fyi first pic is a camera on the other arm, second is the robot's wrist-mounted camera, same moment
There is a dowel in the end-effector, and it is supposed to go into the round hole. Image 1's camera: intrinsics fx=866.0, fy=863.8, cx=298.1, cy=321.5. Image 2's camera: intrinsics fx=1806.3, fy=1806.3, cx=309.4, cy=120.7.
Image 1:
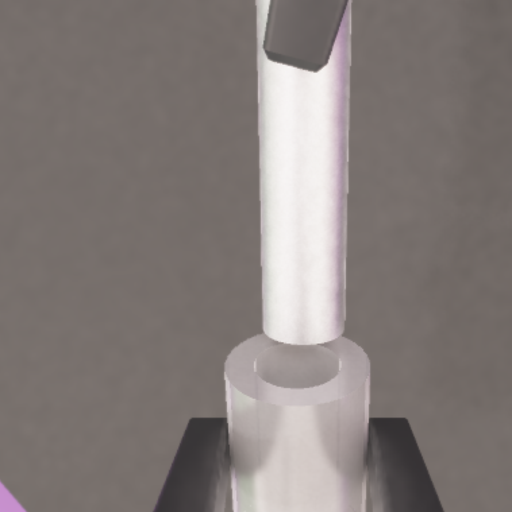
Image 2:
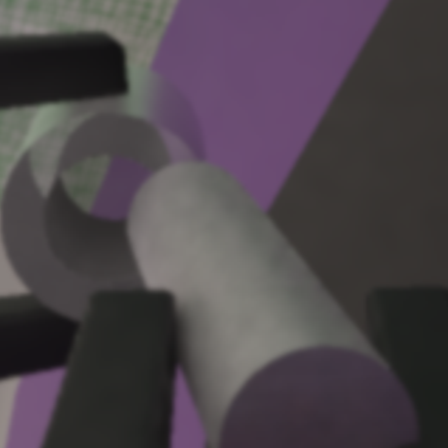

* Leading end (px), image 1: (303, 327)
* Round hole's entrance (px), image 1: (297, 364)
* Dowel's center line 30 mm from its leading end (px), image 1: (303, 130)
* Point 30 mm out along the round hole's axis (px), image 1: (294, 166)
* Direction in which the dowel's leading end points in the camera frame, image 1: [0.00, 0.91, 0.40]
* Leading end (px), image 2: (191, 224)
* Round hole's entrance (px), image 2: (108, 219)
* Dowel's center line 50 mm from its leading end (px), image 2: (273, 364)
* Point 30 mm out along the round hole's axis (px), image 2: (98, 292)
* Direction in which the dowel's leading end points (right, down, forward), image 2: [-0.18, -0.14, 0.97]
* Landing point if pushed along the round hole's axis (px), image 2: (191, 220)
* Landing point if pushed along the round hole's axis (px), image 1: (303, 336)
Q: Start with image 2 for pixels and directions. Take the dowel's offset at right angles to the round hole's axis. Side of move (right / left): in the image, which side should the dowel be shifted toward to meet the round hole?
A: Left
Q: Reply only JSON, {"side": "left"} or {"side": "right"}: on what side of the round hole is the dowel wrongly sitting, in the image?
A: {"side": "right"}
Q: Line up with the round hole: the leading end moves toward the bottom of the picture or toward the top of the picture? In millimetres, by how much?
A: Up, 0.3 mm
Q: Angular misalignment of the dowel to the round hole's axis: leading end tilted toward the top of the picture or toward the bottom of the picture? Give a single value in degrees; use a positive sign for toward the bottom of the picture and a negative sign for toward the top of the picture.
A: 0.0
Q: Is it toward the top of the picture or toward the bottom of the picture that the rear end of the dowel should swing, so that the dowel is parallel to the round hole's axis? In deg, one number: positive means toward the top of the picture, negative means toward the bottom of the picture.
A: 0.0
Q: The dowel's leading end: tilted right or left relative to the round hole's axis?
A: Left
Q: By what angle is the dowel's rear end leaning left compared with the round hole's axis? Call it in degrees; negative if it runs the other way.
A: -5.5
